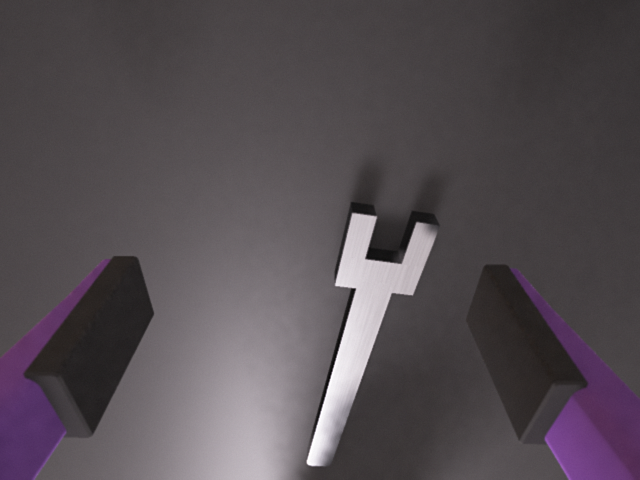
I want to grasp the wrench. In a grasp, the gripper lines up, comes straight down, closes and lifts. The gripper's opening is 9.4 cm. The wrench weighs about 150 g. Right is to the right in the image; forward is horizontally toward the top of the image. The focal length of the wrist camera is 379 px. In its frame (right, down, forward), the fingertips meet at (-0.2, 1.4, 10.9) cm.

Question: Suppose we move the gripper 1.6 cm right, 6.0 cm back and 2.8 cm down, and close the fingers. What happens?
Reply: It's held firmly, and lifts cleanly.

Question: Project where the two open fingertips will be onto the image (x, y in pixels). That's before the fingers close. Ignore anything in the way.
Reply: (242, 349) and (457, 353)

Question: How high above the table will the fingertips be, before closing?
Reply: 0.4 cm

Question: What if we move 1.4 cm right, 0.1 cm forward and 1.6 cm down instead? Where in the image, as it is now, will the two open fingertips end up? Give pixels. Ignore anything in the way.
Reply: (208, 253) and (499, 260)

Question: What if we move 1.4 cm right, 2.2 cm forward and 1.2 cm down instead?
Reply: (194, 196) and (526, 205)

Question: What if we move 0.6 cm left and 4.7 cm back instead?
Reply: (164, 389) and (428, 393)

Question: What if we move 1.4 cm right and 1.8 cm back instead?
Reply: (207, 330) and (506, 336)

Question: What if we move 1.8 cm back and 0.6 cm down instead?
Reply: (168, 317) and (454, 323)

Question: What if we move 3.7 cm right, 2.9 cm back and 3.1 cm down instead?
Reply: (288, 290) and (522, 295)

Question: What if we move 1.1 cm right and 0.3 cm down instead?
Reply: (188, 279) and (506, 286)

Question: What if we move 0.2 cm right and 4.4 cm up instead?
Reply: (70, 439) and (562, 446)
